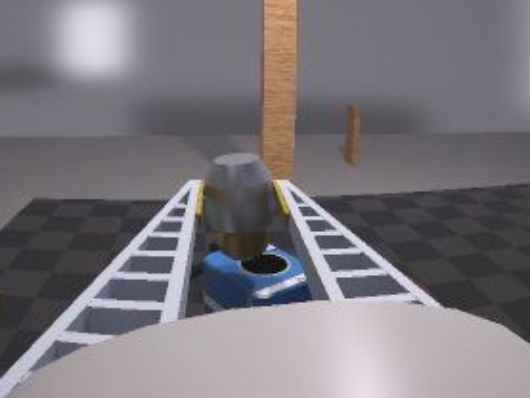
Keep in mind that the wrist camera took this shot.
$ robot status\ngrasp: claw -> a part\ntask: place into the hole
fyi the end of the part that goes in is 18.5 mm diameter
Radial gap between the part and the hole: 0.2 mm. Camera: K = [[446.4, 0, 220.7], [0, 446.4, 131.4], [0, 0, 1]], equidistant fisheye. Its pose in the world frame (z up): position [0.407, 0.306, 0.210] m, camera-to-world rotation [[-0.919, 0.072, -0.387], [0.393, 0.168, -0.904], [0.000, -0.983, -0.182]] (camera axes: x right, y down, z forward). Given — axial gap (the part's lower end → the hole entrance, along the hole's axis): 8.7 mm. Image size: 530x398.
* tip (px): (244, 252)
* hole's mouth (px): (264, 263)
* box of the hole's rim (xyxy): [240, 253, 287, 274]
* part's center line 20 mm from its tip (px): (240, 204)
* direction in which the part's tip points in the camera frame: [0.09, 0.98, 0.19]
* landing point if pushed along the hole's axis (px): (243, 272)
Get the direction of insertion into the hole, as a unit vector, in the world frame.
[0.00, 0.00, -1.00]
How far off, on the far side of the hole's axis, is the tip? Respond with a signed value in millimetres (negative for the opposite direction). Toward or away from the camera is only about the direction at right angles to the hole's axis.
-8
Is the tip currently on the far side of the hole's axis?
no
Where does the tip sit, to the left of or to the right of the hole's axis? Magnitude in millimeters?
8 mm left
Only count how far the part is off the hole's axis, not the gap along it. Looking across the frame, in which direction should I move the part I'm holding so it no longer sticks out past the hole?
To the right.
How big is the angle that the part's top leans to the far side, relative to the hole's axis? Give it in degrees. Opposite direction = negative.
-1.1
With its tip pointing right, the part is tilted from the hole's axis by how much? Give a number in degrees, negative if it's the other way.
+5.2
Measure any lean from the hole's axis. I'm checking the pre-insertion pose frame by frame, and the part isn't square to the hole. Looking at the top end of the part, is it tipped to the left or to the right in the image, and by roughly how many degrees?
To the left, about 5.2°
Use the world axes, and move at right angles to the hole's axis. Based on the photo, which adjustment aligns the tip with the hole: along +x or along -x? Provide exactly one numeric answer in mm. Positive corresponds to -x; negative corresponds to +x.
+11
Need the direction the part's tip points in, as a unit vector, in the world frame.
[-0.09, 0.03, -1.00]
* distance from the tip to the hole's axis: 11 mm
